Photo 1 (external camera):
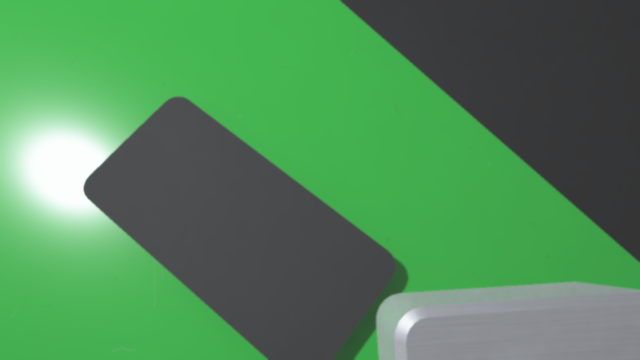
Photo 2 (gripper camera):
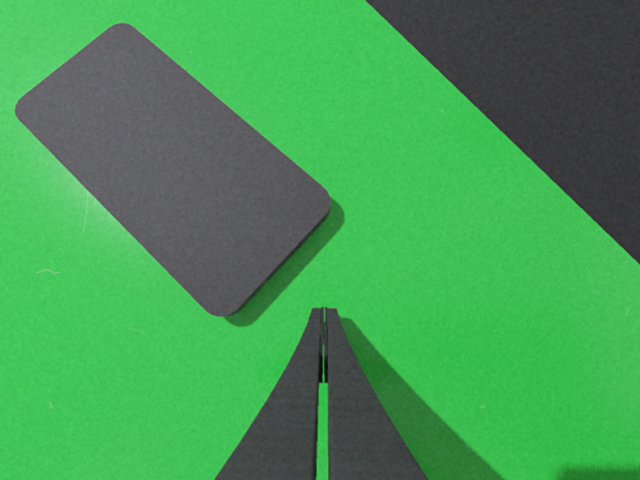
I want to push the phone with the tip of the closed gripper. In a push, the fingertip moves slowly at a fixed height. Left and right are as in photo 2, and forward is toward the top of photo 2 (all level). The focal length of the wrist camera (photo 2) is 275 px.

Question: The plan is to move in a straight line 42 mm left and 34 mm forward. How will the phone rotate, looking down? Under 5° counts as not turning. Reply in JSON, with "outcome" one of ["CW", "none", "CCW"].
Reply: {"outcome": "none"}

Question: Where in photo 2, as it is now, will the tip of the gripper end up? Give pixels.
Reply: (231, 239)
